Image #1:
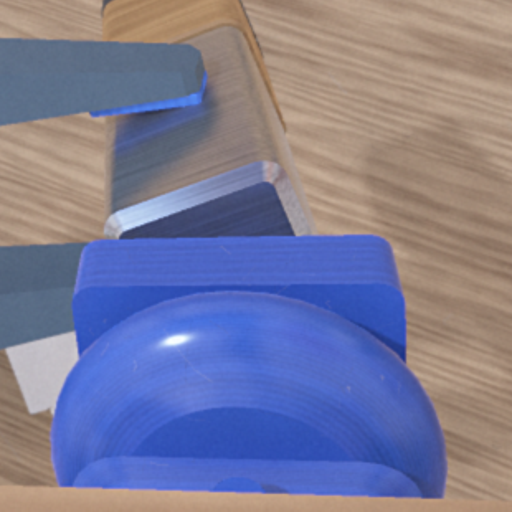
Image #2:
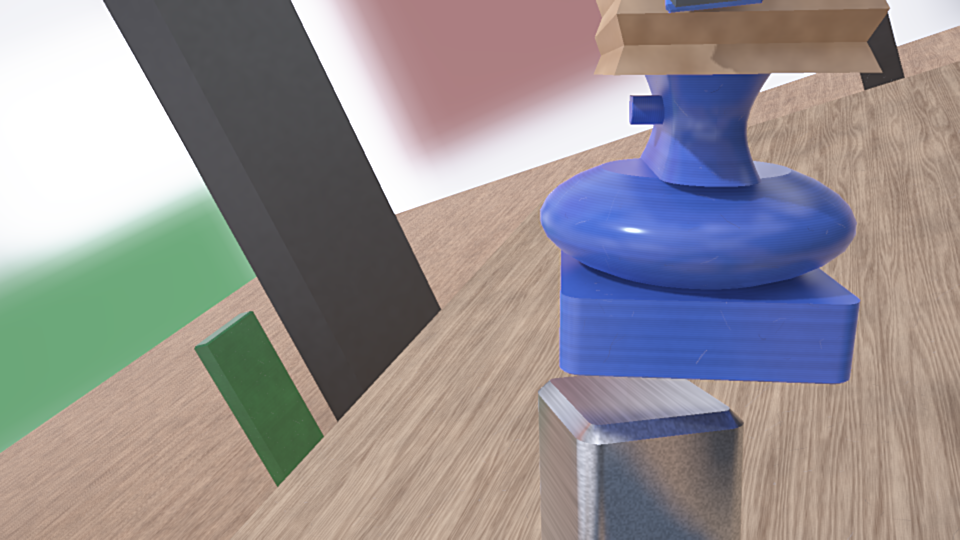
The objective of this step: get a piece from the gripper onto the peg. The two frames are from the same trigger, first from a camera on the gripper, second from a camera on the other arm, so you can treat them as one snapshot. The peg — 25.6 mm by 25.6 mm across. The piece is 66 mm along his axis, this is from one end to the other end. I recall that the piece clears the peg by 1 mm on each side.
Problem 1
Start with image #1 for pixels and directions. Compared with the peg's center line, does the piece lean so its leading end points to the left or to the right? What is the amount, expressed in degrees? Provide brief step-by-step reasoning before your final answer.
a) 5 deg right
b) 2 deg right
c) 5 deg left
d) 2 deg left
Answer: Leading end at [239, 361]
20 mm back along its center line: [242, 470]
If it were straight, that would be at [257, 465]
The difference has a component of 16.2 px to the left
At about 9.0 px/mm, that's 16.2 / 9.0 = 1.8 mm
Its rear end leans asin(1.8 / 20) = 5° that way, so its leading end points to the right
So: a

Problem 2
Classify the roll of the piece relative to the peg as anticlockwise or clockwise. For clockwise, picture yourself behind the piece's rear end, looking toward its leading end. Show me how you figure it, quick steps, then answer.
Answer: Across its leading end, its midline runs from [93, 361] to [394, 362]
Matched to the peg, that would run from [104, 396] to [386, 324]
So it's rolled about 18° clockwise
So: clockwise

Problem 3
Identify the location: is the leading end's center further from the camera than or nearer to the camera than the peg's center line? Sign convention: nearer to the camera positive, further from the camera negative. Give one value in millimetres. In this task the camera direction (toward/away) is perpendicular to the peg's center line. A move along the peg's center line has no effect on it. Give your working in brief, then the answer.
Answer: Image #1: leading end at [239, 361], peg at [222, 273]
Image #2: leading end at [682, 331], peg at [633, 393]
Let g be the gap along the axis, d the offset away from image #1's camera, and s the offset to the right in image #1
s ≈ 0.3 mm
In image #1 it looks 11.4 mm out along the axis: 0.51 g + 0.86 d = 11.4
In image #2 it looks 9.6 mm out along the axis: 0.94 g + 0.06 d + 0.33 s = 9.6
Solving: g = 9.6 mm, d = 7.5 mm
So: -7.5

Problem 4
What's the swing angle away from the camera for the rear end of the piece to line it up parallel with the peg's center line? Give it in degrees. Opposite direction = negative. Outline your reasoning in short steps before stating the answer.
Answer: If it were straight, the piece would be seen about 35° from end-on
It's seen about 37° from end-on
Its rear end leans 37 - 35 = 2° further from the camera, so its leading end points nearer to the camera
So: -2

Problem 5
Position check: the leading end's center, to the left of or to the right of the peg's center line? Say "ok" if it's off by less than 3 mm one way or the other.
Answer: ok

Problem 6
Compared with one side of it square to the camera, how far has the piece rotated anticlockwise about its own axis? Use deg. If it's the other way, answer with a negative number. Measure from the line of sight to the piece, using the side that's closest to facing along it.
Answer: 2

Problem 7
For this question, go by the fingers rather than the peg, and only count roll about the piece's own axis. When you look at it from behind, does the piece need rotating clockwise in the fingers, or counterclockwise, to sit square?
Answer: clockwise

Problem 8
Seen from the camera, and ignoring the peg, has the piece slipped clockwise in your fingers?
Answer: No
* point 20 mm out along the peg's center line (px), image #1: [237, 360]
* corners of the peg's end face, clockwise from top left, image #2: [547, 378], [667, 366], [733, 409], [591, 425]
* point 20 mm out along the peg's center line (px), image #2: [633, 267]
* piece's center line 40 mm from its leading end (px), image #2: [699, 62]
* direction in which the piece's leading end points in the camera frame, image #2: [0.01, 0.96, 0.26]
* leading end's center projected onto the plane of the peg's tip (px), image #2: [681, 391]
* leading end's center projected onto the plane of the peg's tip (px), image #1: [232, 320]
